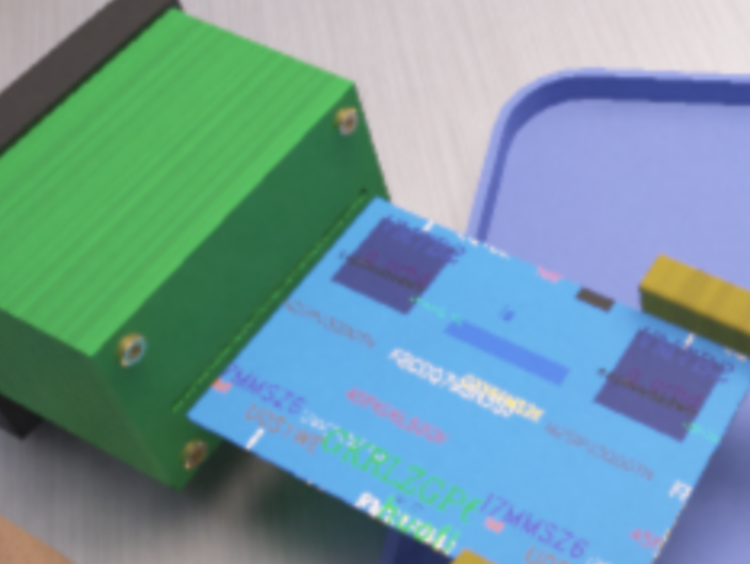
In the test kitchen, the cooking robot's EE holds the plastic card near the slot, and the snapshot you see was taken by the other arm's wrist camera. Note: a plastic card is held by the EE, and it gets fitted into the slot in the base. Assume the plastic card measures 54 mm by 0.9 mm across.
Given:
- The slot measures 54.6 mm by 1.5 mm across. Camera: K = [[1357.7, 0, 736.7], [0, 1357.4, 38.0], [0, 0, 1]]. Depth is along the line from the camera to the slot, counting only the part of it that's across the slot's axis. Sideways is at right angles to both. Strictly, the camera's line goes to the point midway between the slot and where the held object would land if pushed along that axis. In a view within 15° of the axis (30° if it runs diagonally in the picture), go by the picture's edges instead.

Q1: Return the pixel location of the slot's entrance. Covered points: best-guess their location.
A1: [275, 293]

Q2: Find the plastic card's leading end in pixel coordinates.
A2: [287, 300]

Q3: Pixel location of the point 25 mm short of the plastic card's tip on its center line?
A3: [395, 351]

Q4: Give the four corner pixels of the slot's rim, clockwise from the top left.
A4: [362, 191], [363, 196], [176, 408], [173, 403]

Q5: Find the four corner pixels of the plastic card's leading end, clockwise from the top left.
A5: [371, 201], [372, 204], [192, 411], [191, 409]

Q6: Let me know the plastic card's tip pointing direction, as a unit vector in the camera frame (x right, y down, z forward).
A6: [-0.89, -0.31, 0.32]

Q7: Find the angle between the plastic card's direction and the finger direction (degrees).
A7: 0 degrees

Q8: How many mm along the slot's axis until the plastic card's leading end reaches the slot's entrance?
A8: 3.2 mm

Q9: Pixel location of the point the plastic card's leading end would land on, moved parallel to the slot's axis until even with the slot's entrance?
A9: [274, 294]

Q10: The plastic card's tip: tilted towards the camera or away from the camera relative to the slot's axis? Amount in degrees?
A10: 0 degrees

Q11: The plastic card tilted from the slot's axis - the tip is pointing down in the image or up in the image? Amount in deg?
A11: 0 degrees

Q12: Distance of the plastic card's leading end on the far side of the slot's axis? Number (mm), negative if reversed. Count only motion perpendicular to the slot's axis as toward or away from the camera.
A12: -0.1

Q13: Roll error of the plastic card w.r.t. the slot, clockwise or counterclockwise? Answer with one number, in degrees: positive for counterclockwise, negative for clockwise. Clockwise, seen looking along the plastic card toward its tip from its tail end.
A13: 0
